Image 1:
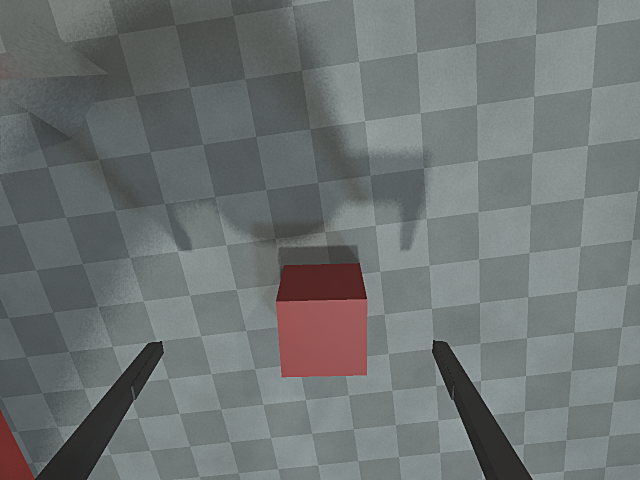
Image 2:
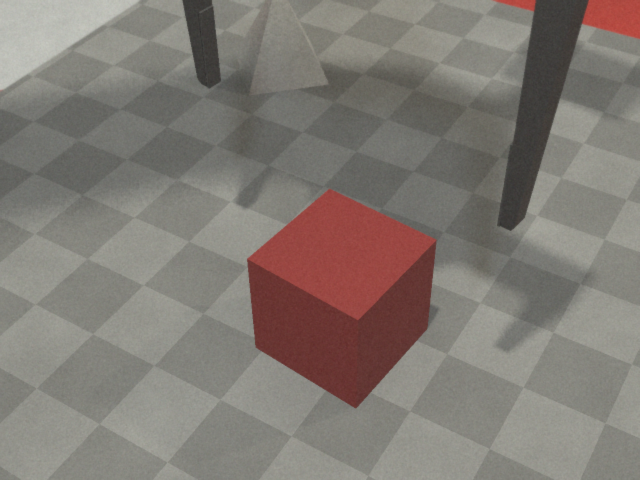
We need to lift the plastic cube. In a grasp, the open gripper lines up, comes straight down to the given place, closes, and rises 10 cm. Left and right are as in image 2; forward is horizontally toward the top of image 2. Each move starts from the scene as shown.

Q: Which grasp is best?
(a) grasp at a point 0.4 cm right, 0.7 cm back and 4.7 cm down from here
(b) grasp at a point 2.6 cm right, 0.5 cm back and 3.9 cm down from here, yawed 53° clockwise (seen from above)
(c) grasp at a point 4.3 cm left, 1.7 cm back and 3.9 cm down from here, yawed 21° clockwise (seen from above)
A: (a)

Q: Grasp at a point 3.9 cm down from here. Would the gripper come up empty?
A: No

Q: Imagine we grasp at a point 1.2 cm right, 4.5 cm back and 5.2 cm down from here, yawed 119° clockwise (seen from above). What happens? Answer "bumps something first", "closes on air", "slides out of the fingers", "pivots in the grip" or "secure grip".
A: closes on air

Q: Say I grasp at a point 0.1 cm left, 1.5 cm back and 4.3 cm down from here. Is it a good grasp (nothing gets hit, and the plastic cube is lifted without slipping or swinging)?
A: Yes
